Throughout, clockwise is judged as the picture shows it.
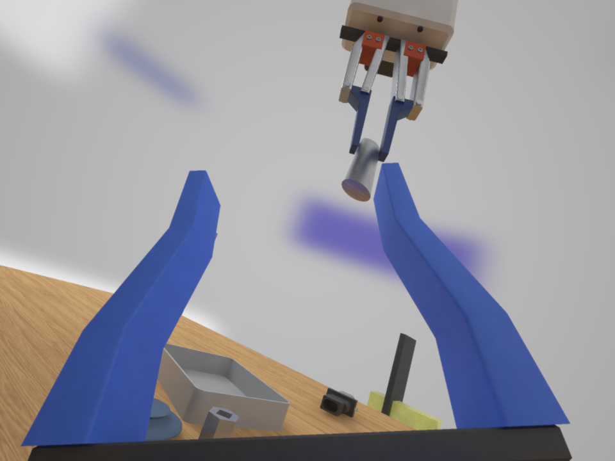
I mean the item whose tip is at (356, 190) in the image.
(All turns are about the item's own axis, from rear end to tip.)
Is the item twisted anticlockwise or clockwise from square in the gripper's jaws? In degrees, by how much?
Clockwise, 17.7°
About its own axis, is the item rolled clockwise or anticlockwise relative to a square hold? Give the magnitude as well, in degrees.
Clockwise, 17.7°
